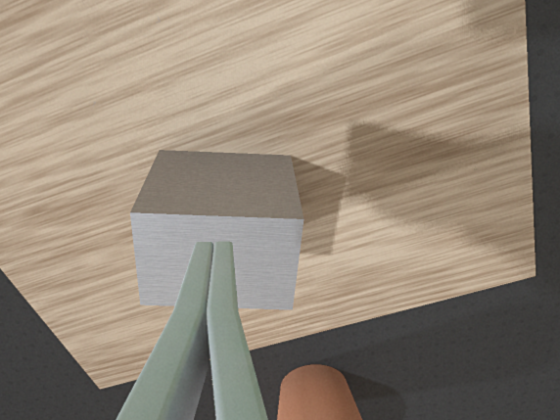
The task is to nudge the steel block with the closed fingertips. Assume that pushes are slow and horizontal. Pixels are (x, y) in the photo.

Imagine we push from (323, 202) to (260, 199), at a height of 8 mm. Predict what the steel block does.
It slides along with almost no turn.
